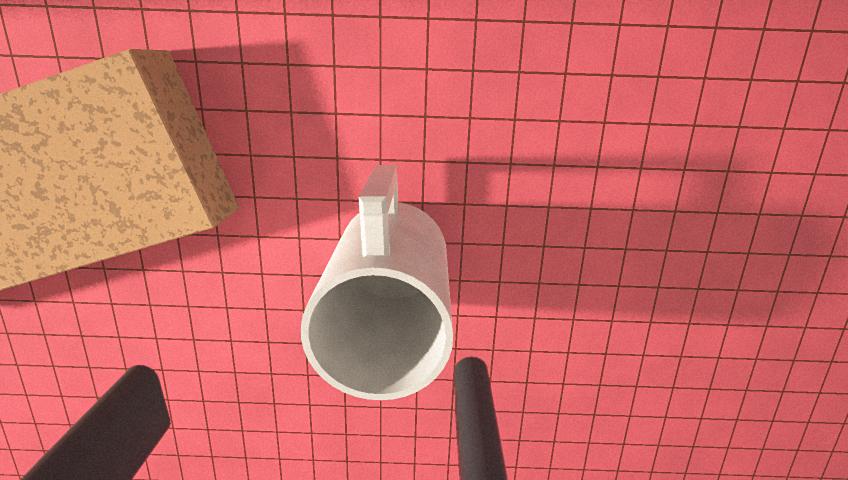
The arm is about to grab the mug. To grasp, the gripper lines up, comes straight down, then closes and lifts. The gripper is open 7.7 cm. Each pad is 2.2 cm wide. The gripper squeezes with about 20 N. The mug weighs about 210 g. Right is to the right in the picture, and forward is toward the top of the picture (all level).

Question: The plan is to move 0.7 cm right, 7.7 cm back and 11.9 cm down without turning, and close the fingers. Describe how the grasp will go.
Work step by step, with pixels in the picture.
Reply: Open fingertips: (316, 370) and (455, 367)
Their height above the table: 6.6 cm
Way in: clear.
The fingers overlap it by 3.6 cm from their tips.
They meet a corner or a slope.
That's too steep for friction to hold.
Answer: It slips out as the fingers close.

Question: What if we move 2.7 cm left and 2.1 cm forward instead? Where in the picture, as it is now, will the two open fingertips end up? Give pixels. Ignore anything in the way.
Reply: (44, 329) and (348, 321)

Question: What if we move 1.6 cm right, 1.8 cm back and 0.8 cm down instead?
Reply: (244, 431) and (507, 425)

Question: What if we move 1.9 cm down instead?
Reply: (198, 356) and (451, 350)
